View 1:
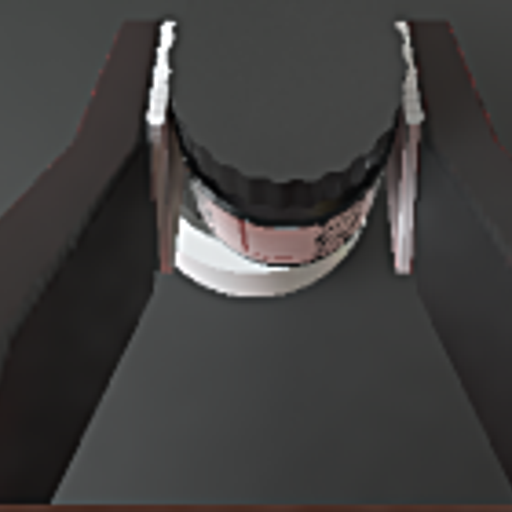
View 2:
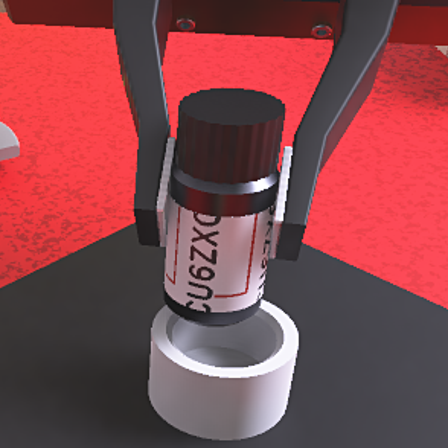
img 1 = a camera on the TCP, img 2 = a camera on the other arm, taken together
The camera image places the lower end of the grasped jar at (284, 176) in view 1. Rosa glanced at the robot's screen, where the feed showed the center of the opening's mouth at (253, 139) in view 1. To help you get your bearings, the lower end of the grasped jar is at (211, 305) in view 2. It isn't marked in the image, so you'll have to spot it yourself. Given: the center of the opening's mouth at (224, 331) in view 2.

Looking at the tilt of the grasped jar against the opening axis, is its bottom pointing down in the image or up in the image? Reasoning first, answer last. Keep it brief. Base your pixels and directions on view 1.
Bottom at (284, 176)
30 mm back along its center line: (285, 113)
If it were straight, that would be at (283, 101)
The difference has a component of 11.2 px down in the image
At about 9.66 px/mm, that's 11.2 / 9.66 = 1.2 mm
Its back end leans asin(1.2 / 30) = 2° that way, so its bottom points up in the image
Answer: up
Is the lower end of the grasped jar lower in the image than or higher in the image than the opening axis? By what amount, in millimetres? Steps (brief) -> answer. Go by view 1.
Bottom at (284, 176), opening at (253, 139)
Gap along the axis ≈ 3.0 mm
Pushed straight in, it lands at (284, 182)
Its miss has a component of 43.2 px down in the image
Scale that way ≈ 7.81 px/mm
Offset = 43.2 / 7.81 = 5.5 mm
Answer: lower, 5.5 mm
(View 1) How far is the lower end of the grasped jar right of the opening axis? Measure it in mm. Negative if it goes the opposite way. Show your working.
Bottom at (284, 176), opening at (253, 139)
Gap along the axis ≈ 3.0 mm
Pushed straight in, it lands at (284, 182)
Its miss has a component of 30.6 px right
Scale that way ≈ 7.88 px/mm
Offset = 30.6 / 7.88 = 3.9 mm
Answer: 3.9
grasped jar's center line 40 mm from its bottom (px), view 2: (228, 140)
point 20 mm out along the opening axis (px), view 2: (233, 256)
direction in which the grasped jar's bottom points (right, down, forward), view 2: [0.03, 0.80, 0.60]
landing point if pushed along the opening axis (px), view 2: (210, 315)
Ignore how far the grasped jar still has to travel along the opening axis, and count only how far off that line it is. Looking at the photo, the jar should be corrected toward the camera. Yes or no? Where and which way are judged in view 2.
Yes
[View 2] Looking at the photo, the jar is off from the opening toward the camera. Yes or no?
No
